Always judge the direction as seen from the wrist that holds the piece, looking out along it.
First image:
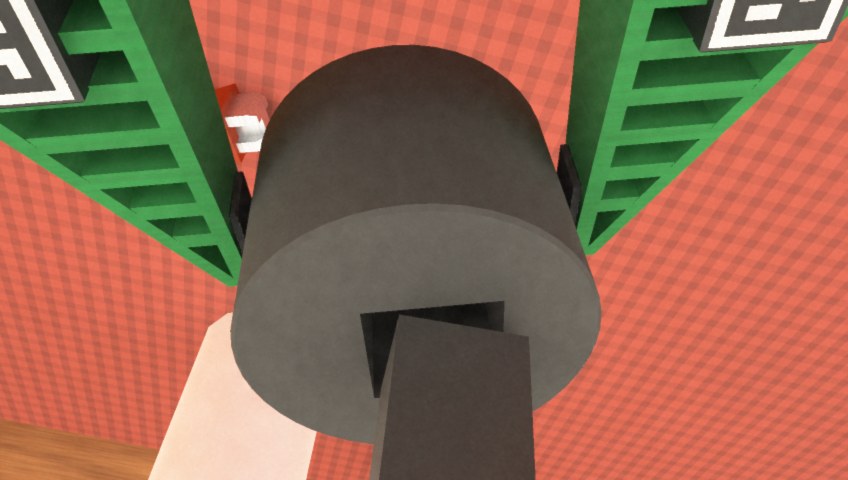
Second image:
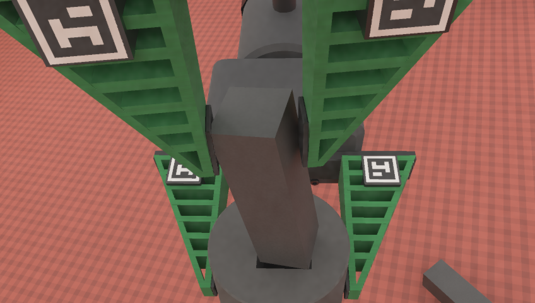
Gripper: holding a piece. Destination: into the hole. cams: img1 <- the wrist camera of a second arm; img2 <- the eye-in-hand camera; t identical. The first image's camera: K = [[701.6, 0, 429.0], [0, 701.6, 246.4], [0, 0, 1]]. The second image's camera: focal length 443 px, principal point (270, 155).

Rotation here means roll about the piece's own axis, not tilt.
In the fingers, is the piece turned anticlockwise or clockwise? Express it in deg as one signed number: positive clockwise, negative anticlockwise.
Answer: +20
